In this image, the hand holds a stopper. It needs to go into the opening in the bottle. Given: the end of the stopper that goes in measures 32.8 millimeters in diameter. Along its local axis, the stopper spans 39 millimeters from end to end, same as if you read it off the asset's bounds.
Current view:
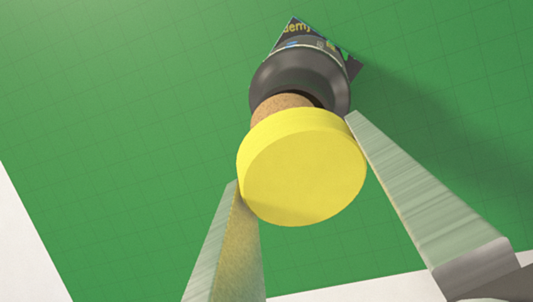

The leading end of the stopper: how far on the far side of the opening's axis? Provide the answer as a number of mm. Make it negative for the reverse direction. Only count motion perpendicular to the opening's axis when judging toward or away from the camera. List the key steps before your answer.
Leading end at (284, 123), opening at (292, 124)
Gap along the axis ≈ 13.3 mm
Pushed straight in, it lands at (286, 115)
Its miss has a component of 7.6 px nearer to the camera
Scale that way ≈ 2.1 px/mm
Offset = 7.6 / 2.1 = 3.6 mm
Answer: -3.6

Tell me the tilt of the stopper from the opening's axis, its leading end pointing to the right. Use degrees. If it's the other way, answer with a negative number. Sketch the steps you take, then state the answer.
Leading end at (284, 123)
30 mm back along its center line: (299, 166)
If it were straight, that would be at (276, 147)
The difference has a component of 27.3 px to the right
At about 2.73 px/mm, that's 27.3 / 2.73 = 10.0 mm
Its tail end leans asin(10.0 / 30) = 19° that way, so its leading end points to the left
Answer: -19

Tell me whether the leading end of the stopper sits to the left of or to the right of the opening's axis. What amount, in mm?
left, 3.7 mm

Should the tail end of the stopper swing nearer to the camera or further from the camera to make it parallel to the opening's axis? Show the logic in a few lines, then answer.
Leading end at (284, 123)
30 mm back along its center line: (299, 166)
If it were straight, that would be at (276, 147)
The difference has a component of 14.6 px further from the camera
At about 2.54 px/mm, that's 14.6 / 2.54 = 5.7 mm
Its tail end leans asin(5.7 / 30) = 11° that way, so its leading end points nearer to the camera
Answer: nearer

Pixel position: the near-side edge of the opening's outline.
(302, 90)

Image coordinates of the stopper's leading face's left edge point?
(251, 120)

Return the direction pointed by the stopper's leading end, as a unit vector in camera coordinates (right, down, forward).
[-0.15, -0.58, 0.80]
